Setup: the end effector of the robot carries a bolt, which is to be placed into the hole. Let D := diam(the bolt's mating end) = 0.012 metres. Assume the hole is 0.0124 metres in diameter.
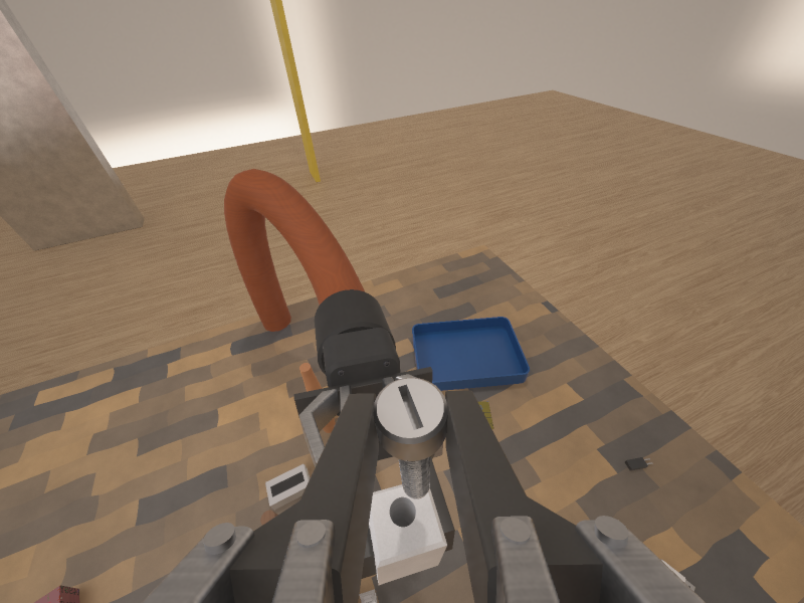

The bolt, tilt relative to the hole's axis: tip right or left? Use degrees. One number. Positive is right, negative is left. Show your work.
Tip at (416, 484)
50 mm back along its center line: (411, 421)
If it were straight, that would be at (425, 423)
The difference has a component of 14.5 px left
At about 3.14 px/mm, that's 14.5 / 3.14 = 4.6 mm
Its rear end leans asin(4.6 / 50) = 5° that way, so its tip points right
Answer: 5
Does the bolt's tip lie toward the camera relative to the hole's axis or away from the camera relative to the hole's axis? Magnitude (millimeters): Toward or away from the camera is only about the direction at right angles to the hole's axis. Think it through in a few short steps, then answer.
Tip at (416, 484), hole at (402, 511)
Gap along the axis ≈ 25.9 mm
Pushed straight in, it lands at (412, 505)
Its miss has a component of 7.7 px away from the camera
Scale that way ≈ 2.38 px/mm
Offset = 7.7 / 2.38 = 3.2 mm
Answer: Away, 3.2 mm
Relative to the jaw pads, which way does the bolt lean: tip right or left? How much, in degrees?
Right, 1 degree
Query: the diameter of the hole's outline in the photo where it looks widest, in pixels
30 px
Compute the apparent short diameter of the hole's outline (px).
26 px
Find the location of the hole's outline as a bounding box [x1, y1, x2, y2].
[389, 497, 415, 526]
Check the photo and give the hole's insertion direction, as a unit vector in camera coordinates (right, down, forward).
[-0.03, 0.75, 0.67]
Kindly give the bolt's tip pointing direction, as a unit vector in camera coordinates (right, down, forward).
[0.06, 0.75, 0.66]
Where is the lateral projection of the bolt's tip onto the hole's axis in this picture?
(404, 490)
